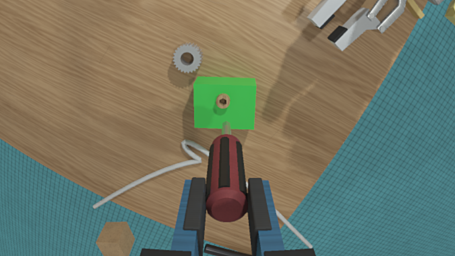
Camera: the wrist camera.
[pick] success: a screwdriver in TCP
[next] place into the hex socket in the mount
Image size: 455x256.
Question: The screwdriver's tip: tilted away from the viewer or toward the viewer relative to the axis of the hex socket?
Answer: Away
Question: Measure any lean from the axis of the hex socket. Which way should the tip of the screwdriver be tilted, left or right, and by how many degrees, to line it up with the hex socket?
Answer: Right, 2.2 degrees
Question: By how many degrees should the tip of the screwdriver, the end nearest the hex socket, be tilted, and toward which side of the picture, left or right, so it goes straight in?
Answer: 2.2° to the right
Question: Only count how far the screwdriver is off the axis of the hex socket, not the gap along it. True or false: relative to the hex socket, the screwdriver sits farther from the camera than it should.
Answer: True
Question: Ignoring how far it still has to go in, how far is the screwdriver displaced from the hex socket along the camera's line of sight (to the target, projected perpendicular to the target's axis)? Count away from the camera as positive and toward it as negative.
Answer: +3.9 mm
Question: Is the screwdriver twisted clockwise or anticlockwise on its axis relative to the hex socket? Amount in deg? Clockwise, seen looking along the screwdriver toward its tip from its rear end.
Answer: Hard to tell from this view: somewhere between 13.0° clockwise and 20.0° anticlockwise. I'd look again from closer, or from another side.
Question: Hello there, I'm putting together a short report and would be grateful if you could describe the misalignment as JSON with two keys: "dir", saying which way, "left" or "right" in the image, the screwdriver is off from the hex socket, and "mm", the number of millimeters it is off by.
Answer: {"dir": "right", "mm": 6.0}
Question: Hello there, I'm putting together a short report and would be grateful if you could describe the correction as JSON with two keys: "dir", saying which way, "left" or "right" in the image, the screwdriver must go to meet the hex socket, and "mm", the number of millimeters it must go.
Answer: {"dir": "left", "mm": 6.0}
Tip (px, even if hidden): (226, 124)
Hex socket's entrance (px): (222, 102)
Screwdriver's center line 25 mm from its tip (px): (226, 136)
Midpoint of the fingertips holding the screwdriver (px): (226, 193)
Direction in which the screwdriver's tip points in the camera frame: [-0.07, -0.34, 0.94]
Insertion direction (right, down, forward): [-0.03, -0.37, 0.93]
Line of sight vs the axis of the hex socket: 19.7°
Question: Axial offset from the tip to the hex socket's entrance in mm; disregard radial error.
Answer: Hard to tell at this size: about 29 to 59 mm. A closer look would settle it.
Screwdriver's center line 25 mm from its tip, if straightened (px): (225, 137)
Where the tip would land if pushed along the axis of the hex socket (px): (228, 106)
